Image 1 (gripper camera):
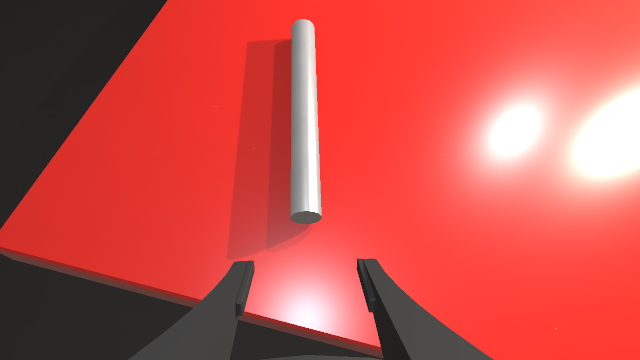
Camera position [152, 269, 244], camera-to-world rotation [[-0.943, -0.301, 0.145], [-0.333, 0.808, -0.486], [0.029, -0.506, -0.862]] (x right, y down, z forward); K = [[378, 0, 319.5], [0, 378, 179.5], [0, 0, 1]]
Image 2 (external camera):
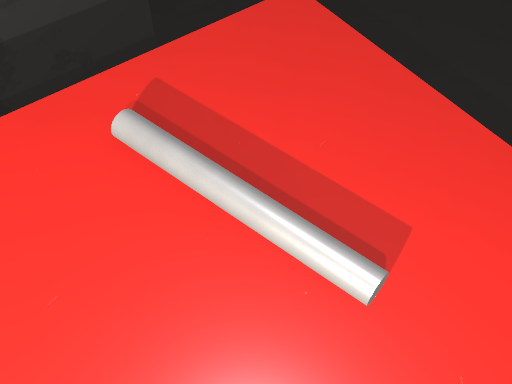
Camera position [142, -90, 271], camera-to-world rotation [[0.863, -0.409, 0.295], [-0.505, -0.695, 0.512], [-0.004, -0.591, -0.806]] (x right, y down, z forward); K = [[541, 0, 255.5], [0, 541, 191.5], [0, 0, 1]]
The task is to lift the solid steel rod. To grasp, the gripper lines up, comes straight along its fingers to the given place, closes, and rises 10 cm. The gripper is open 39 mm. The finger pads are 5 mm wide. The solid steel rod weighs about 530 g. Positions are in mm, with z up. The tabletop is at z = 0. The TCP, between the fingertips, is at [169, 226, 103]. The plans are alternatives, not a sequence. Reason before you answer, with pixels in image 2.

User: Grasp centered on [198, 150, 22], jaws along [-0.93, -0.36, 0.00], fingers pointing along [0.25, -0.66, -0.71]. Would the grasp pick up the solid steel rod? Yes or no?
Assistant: Open fingertips: [118, 142] and [163, 106]
Their height above the table: 22 mm
Way in: clear.
The fingers overlap it by 1 mm from their tips.
They meet a corner or a slope.
That's too steep for friction to hold.
Answer: No

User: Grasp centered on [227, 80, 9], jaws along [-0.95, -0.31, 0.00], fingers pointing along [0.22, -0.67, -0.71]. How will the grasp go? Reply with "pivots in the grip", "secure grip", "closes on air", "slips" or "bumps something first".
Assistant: Open fingertips: [214, 215] and [258, 175]
Their height above the table: 9 mm
Way in: clear.
The fingers overlap it by 19 mm from their tips.
Width at the pads: 21 mm
Once gripped, the pads press on it head-on.
Weight: about 530 g
Center of mass: [236, 197]
The pads can hold that.
Answer: secure grip

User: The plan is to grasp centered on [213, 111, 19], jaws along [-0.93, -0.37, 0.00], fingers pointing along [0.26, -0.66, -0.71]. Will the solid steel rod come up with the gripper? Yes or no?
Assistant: Open fingertips: [168, 179] and [212, 140]
Their height above the table: 19 mm
Way in: clear.
The fingers overlap it by 5 mm from their tips.
They meet a corner or a slope.
That's too steep for friction to hold.
Answer: No
